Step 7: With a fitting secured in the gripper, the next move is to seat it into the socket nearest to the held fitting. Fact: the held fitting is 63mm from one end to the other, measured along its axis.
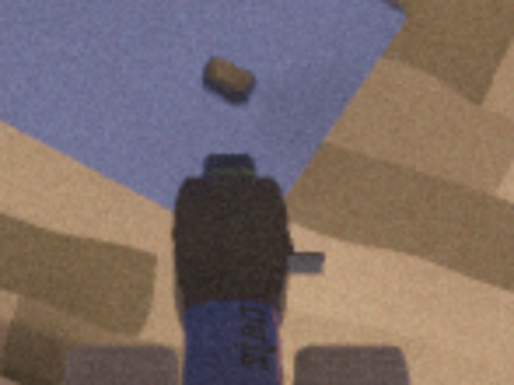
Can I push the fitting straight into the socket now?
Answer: Not yet. Swing the fitting's tail end 7.1° toward the viewer, pivoting on its tip. Turn it 30.6° clockwise, as seen from its tail end. Then guide it straight in.
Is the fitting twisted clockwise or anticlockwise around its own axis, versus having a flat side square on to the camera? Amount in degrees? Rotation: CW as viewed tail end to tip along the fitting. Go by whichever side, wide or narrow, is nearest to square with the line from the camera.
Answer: 1.4° clockwise
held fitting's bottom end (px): [228, 167]
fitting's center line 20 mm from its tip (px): [230, 270]
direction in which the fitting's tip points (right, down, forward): [0.00, -0.65, 0.76]
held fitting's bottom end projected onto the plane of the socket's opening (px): [226, 81]
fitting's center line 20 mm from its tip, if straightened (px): [231, 249]
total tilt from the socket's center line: 7.1°
